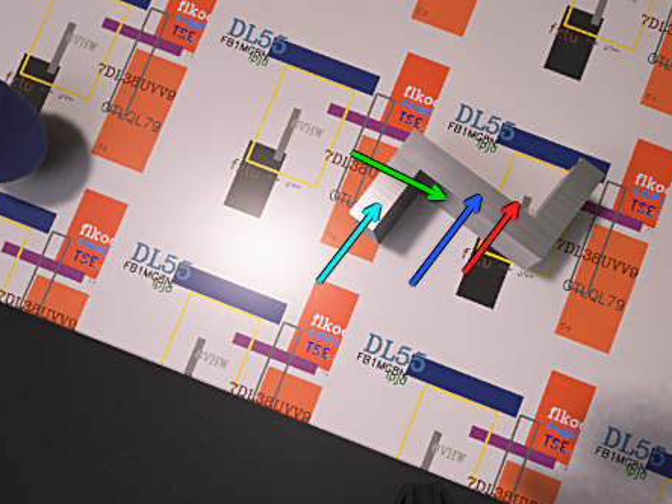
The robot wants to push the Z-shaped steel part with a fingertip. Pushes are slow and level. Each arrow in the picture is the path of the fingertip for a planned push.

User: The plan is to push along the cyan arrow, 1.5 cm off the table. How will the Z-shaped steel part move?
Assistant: It slides, and turns clockwise by about 10° (seen from above).
